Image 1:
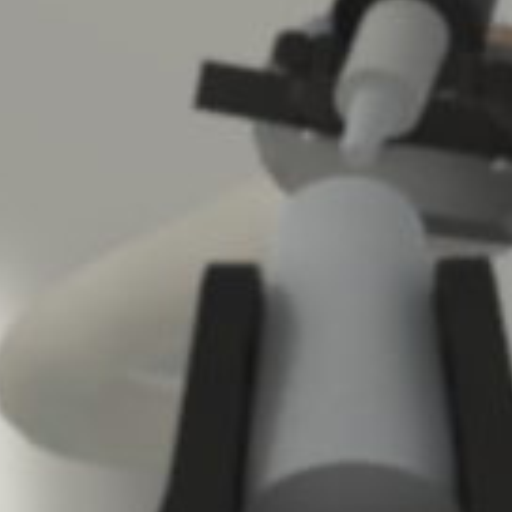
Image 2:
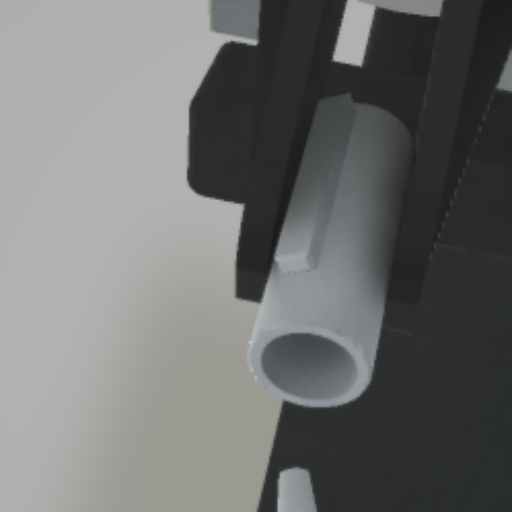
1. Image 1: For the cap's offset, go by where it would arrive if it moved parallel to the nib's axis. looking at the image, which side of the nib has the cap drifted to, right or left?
right
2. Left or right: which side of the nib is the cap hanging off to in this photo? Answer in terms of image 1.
right
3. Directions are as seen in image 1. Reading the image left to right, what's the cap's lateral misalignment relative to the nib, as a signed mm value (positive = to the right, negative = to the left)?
+2 mm
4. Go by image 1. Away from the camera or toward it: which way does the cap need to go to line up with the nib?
away
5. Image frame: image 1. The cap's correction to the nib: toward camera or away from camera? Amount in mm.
Away from camera, 1 mm.
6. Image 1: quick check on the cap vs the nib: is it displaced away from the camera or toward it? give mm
toward the camera, 1 mm
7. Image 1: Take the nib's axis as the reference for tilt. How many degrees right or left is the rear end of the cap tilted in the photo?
10.6° right.
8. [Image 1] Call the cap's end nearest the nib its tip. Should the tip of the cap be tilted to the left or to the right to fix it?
The tip should be tilted to the right.
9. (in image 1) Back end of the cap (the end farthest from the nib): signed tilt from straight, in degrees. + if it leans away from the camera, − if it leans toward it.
-16.6°
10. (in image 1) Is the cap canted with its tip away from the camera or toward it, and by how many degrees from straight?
Tip away from the camera, 16.6°
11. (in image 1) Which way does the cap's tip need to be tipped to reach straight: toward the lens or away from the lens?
Toward the lens, by 16.6°.
